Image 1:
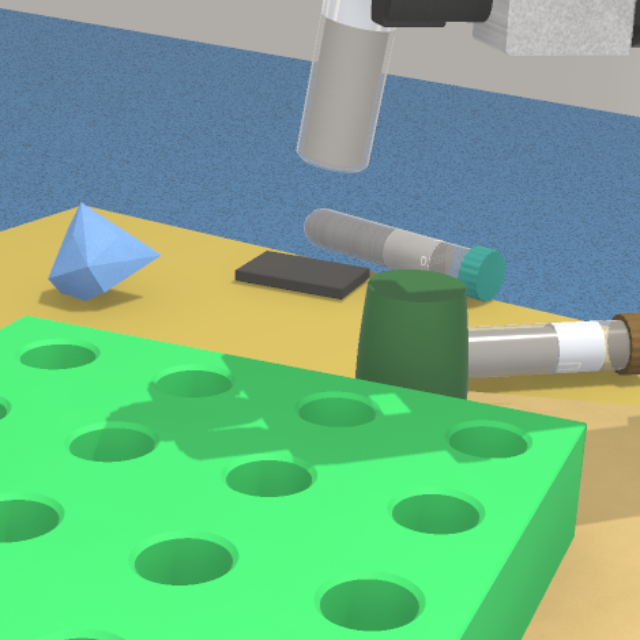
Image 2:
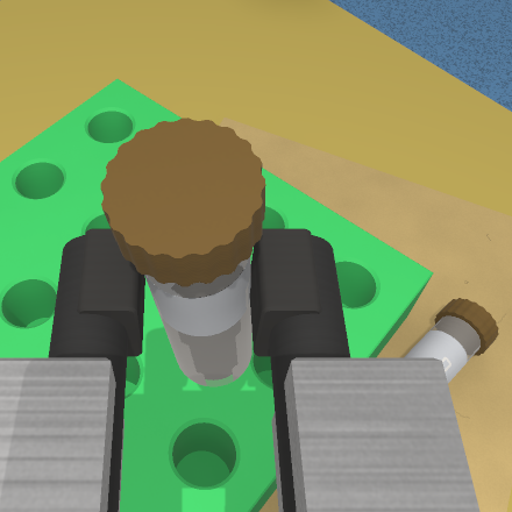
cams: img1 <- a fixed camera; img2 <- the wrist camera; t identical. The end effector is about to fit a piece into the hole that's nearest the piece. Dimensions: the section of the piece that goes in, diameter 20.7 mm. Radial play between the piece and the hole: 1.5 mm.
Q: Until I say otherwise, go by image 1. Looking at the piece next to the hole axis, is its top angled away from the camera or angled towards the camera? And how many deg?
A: Towards, 3 degrees

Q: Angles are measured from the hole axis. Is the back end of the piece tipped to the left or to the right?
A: right

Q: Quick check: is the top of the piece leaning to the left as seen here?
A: No.

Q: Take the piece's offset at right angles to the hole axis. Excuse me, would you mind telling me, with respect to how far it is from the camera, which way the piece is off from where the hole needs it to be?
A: Too near the camera

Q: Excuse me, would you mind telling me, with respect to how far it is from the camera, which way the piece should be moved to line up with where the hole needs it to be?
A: Farther from the camera
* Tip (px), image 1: (331, 160)
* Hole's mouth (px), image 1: (337, 408)
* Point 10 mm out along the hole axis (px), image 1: (338, 379)
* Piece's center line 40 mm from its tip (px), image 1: (358, 21)
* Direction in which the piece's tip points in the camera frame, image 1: [-0.23, 0.87, 0.43]
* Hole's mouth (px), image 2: (204, 452)
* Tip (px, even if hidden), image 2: (213, 350)
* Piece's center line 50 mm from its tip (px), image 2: (198, 271)
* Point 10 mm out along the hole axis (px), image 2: (205, 444)
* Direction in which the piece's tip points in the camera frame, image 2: [0.10, 0.46, 0.88]
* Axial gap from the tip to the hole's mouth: 78.1 mm
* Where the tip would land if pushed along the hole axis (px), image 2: (205, 442)
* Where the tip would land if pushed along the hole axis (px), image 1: (324, 409)

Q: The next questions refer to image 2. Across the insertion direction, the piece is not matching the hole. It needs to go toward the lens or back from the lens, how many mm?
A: Toward the lens, 3.9 mm.

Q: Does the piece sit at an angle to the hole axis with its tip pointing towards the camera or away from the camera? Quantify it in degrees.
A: Away, 8 degrees

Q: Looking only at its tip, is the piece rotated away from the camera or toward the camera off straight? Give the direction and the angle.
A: Away from the camera, 8°
